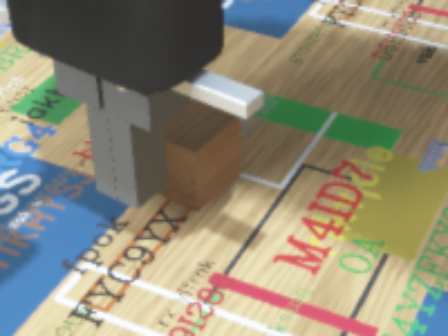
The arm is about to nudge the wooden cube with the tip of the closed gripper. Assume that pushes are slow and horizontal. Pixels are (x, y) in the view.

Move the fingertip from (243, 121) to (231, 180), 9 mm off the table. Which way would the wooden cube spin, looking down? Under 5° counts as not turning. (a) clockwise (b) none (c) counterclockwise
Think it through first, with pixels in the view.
In the view, it goes mostly down.
The center of mass is at (189, 151). Projected to the push's height, it's at (189, 162).
The push's line passes right of the center of mass.
Pushing down, right of the center of mass, turns it clockwise.
Answer: a
